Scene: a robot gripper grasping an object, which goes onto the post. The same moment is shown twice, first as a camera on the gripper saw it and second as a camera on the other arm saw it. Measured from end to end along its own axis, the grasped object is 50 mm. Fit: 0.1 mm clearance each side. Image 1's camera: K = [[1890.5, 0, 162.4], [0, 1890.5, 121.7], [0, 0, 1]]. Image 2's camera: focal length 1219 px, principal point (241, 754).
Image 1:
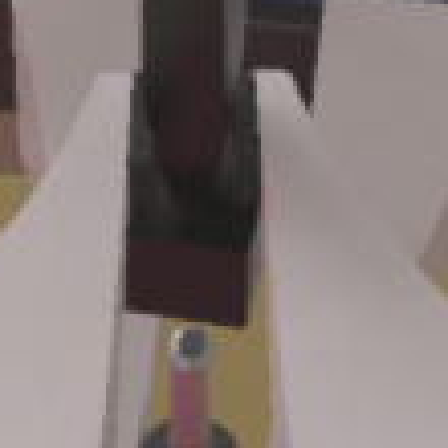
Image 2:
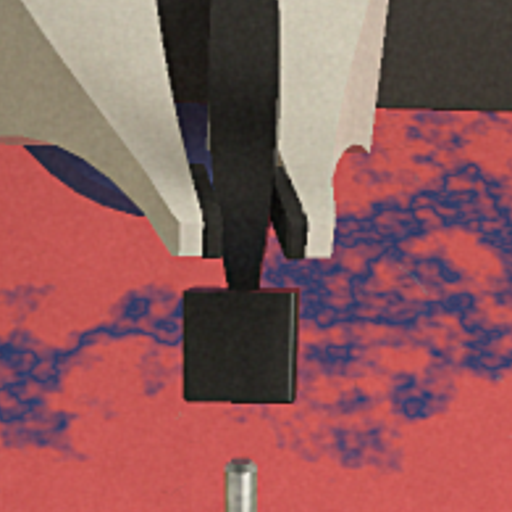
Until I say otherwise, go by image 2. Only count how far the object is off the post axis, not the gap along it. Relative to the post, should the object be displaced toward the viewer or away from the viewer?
Away from the viewer
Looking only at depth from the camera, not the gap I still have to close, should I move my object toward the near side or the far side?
Toward the far side.
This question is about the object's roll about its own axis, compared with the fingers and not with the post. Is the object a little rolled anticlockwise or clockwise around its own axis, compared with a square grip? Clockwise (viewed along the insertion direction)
clockwise
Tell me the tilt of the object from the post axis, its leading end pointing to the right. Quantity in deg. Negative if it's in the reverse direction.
-1
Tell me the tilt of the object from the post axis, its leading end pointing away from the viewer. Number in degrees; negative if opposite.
-3
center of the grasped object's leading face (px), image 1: (195, 263)
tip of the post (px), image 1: (191, 343)
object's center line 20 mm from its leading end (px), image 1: (195, 115)
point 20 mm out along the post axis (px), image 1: (197, 196)
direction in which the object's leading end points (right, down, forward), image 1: [0.01, 0.69, 0.73]
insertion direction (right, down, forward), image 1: [-0.01, 0.72, 0.69]
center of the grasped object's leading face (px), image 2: (242, 396)
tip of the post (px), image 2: (240, 461)
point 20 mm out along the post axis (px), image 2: (239, 278)
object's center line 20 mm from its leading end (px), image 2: (244, 200)
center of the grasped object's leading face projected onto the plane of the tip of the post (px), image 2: (242, 466)
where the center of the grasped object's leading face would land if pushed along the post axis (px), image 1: (193, 319)
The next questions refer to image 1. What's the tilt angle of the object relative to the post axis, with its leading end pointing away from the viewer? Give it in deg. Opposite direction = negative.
3
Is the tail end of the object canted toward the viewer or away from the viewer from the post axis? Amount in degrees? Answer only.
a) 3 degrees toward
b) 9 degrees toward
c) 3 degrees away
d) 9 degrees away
a
